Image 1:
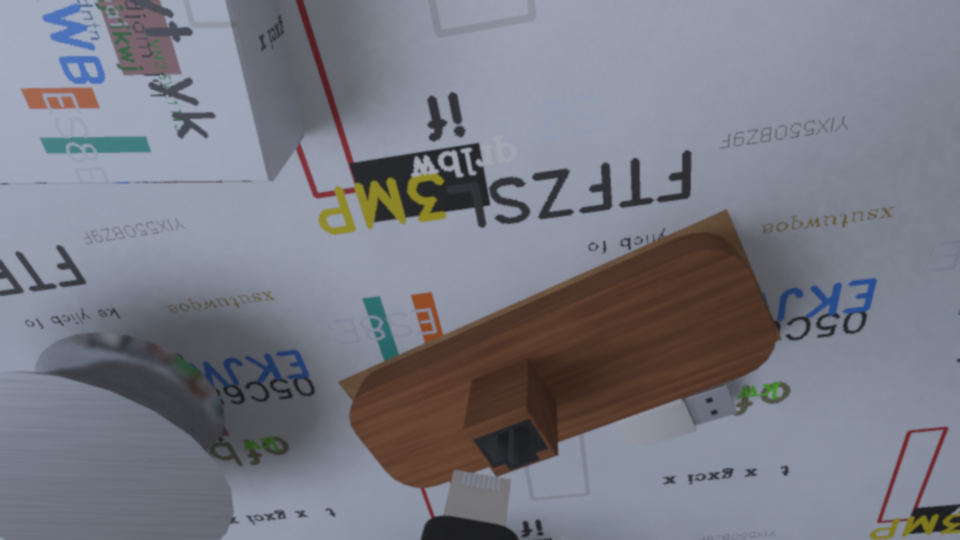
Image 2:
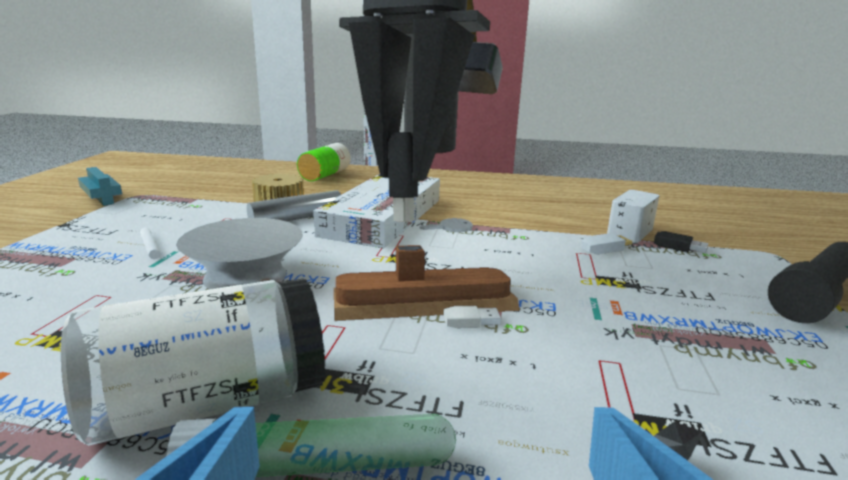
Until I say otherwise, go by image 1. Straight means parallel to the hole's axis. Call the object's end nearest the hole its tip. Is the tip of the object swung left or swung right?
It's swung right.
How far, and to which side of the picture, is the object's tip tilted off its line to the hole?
2° to the right
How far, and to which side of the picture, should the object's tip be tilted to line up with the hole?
2° to the left
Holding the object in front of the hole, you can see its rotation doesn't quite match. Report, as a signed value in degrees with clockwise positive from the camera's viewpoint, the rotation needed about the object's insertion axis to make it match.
-35 degrees
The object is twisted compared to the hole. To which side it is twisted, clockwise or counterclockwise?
Clockwise
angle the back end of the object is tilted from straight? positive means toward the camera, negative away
+4°
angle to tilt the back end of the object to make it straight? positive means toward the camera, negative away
-4°
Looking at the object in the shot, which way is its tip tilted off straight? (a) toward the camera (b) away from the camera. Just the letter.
b
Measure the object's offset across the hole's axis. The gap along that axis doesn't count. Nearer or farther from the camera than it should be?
nearer
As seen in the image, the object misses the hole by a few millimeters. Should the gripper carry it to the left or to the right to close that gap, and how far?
To the right, 5.5 mm
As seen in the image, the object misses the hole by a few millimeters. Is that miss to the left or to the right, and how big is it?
To the left, 5.5 mm
